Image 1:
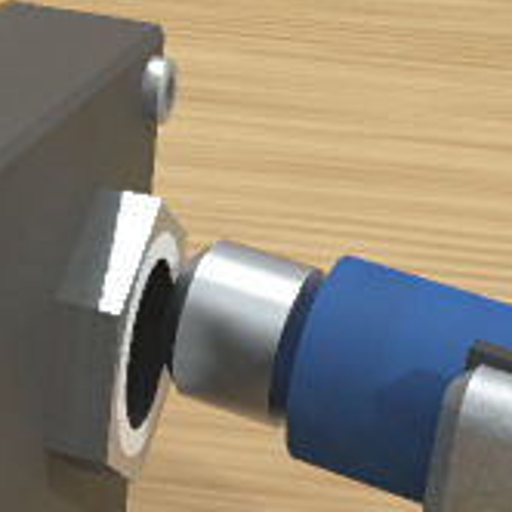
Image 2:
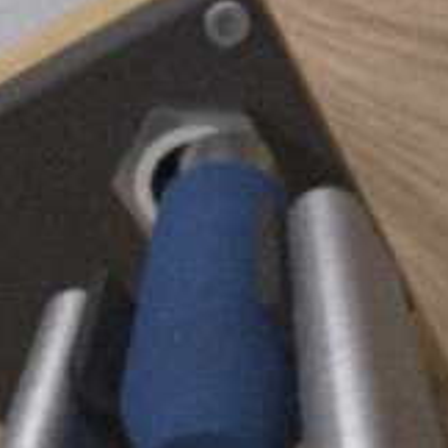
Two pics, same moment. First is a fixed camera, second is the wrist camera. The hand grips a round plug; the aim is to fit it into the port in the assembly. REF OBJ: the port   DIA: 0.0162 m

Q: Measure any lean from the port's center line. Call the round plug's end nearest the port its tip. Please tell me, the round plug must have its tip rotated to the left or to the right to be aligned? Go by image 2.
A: To the left.

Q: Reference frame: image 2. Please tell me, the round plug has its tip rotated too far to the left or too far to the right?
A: Too far to the right.

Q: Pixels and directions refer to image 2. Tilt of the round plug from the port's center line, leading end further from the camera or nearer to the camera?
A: Nearer

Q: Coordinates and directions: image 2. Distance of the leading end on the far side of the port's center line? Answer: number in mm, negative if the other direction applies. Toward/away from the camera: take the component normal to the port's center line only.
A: -4.1

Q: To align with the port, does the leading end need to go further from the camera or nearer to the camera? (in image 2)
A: Further
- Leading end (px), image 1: [182, 309]
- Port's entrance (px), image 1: [149, 343]
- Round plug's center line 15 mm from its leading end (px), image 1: [333, 359]
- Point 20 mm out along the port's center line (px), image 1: [364, 390]
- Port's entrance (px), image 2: [199, 186]
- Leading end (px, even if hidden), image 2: [228, 165]
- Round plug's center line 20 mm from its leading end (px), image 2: [224, 247]
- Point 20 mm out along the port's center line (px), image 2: [200, 254]
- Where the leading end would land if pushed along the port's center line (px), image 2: [228, 161]
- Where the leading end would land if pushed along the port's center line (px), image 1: [167, 306]

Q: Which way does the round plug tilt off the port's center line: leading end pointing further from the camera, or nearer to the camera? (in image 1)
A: Further

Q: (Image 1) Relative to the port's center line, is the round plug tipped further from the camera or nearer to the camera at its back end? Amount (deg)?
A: Nearer, 5 degrees
